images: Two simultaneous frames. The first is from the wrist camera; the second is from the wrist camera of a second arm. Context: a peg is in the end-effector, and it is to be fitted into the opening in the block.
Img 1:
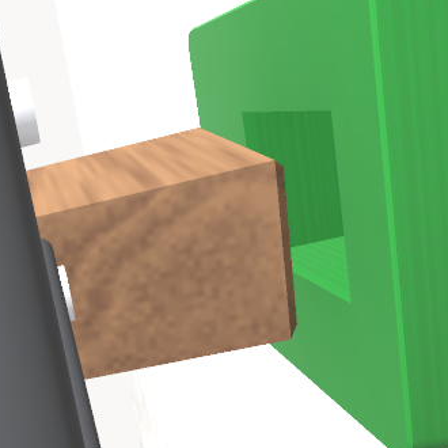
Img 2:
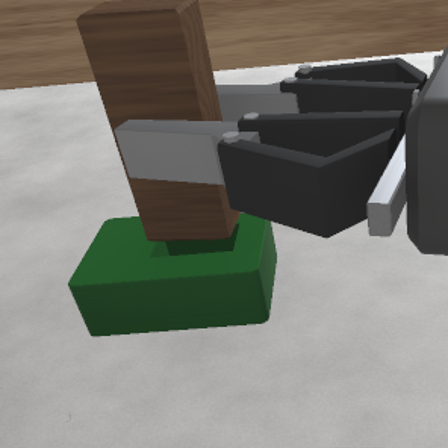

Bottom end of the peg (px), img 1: (249, 219)
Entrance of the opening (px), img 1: (289, 195)
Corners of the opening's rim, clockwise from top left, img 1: (241, 112), (331, 110), (351, 303), (260, 254)
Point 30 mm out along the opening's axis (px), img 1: (62, 247)
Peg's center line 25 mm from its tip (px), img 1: (59, 262)
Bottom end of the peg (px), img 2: (196, 228)
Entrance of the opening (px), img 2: (196, 239)
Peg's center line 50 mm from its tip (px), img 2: (160, 91)
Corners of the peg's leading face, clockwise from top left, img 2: (167, 217), (238, 215), (227, 239), (152, 241)
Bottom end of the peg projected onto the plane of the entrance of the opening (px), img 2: (200, 241)
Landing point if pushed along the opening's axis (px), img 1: (296, 208)

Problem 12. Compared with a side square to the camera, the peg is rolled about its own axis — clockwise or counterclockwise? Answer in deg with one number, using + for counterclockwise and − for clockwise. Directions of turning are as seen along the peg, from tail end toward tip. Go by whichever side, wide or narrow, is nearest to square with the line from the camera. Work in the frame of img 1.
-17

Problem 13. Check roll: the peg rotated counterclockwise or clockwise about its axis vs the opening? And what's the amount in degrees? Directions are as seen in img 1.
Clockwise, 6°

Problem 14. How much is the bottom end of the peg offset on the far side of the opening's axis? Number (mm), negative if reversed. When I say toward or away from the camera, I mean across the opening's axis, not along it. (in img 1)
-1.6

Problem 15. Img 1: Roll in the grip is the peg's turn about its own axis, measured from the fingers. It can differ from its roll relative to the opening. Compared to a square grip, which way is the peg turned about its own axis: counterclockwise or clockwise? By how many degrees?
Counterclockwise, 11°
